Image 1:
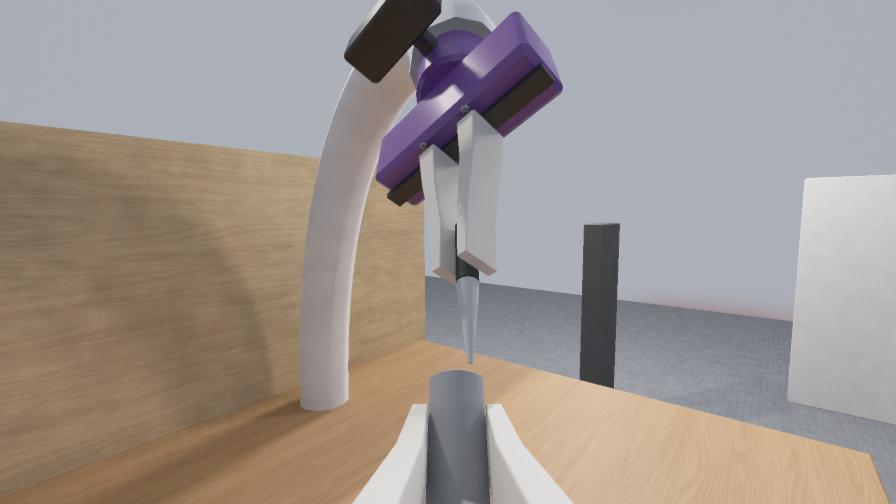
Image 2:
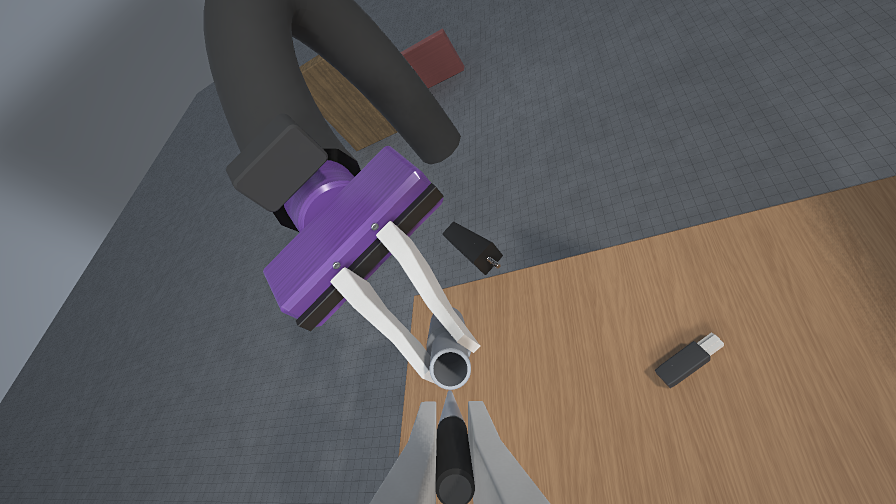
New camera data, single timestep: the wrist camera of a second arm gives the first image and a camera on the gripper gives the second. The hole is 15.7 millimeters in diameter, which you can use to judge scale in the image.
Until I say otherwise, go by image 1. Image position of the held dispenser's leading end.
(470, 363)

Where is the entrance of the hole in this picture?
(456, 380)

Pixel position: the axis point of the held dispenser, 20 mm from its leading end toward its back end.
(468, 317)

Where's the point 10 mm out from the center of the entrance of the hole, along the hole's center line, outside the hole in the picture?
(455, 354)

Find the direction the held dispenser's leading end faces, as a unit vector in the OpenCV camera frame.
[0.00, 0.76, -0.65]

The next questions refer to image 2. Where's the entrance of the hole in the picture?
(450, 369)

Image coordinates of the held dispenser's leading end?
(449, 392)

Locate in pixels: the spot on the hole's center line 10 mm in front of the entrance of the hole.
(450, 376)

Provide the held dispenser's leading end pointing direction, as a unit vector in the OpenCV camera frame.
[-0.01, -0.01, 1.00]

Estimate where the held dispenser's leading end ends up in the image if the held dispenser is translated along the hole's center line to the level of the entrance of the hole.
(449, 385)

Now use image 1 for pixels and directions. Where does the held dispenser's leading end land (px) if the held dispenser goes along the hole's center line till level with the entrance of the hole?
(471, 385)

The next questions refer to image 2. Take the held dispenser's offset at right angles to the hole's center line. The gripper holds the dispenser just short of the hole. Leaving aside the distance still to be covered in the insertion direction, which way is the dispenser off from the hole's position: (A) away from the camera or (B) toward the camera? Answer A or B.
A

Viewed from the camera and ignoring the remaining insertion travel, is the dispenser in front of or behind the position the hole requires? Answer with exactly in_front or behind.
behind

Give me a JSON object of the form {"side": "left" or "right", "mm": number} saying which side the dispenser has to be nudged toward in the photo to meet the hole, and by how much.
{"side": "right", "mm": 0.8}

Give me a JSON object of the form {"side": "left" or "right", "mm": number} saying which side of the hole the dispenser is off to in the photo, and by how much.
{"side": "left", "mm": 0.8}

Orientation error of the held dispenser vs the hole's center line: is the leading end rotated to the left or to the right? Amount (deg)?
0 deg
